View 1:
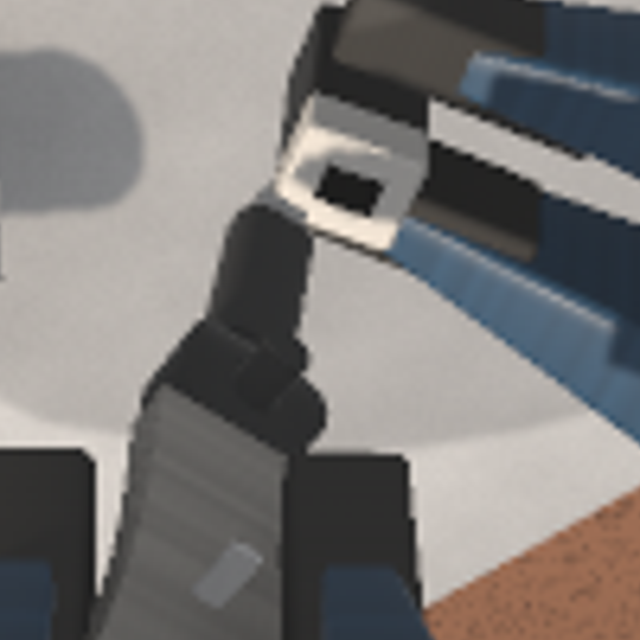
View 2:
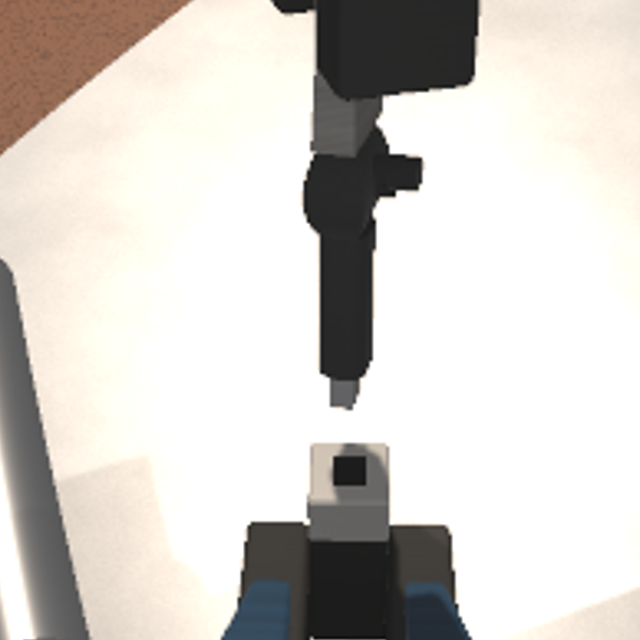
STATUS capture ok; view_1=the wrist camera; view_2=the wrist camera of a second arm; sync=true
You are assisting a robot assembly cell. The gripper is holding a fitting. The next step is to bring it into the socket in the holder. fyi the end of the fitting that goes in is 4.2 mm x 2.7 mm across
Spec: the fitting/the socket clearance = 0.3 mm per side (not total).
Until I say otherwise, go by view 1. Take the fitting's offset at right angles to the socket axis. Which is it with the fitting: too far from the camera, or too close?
Too close to the camera, 1 mm.
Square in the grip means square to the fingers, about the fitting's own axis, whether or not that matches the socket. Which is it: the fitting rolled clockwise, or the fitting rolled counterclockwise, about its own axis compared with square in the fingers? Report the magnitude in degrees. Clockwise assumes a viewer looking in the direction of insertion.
Can't tell exactly from this view: probably between 46 deg clockwise and 16 deg clockwise. A closer look or another angle would help.
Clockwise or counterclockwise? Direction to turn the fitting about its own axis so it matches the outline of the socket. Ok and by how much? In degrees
Can't tell exactly from this view: somewhere between 12 deg clockwise and 18 deg counterclockwise. I'd look again from closer, or from another side.
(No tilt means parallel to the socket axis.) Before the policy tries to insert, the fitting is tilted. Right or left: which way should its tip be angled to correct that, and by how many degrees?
Left, 3 degrees
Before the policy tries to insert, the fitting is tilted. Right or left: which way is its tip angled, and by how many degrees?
Right, 3 degrees
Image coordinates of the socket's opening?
(349, 191)
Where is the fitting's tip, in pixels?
(276, 209)
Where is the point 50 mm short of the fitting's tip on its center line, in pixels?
(190, 614)
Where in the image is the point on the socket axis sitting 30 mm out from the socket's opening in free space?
(334, 405)
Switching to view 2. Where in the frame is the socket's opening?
(349, 470)
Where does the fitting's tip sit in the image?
(345, 399)
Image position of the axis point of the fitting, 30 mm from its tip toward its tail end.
(347, 156)
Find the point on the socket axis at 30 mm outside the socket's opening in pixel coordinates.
(353, 240)
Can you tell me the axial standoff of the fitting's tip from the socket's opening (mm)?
6 mm
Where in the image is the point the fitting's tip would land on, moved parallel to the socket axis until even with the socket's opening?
(345, 437)
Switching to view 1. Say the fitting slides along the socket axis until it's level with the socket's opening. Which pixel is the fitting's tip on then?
(280, 173)
